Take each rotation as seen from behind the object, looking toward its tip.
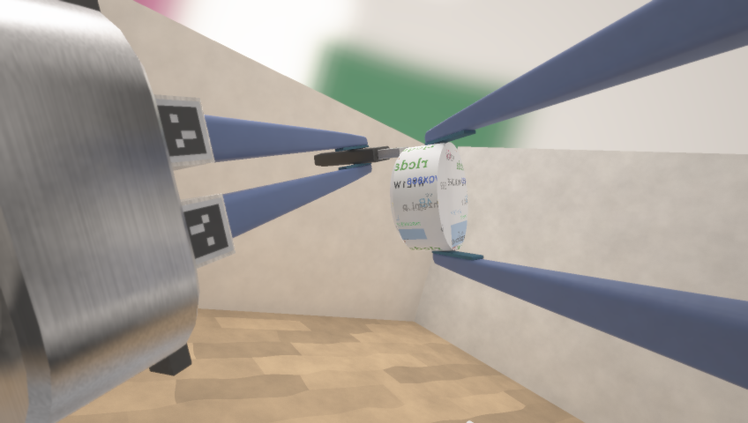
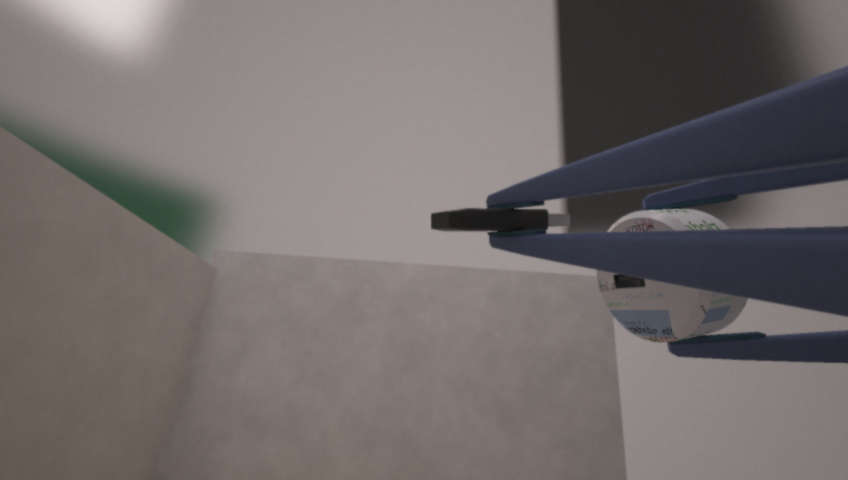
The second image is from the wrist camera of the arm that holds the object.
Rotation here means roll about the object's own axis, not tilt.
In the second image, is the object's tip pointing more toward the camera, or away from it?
Away

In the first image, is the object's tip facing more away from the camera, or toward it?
Toward

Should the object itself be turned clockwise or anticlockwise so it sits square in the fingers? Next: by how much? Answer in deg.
0 degrees
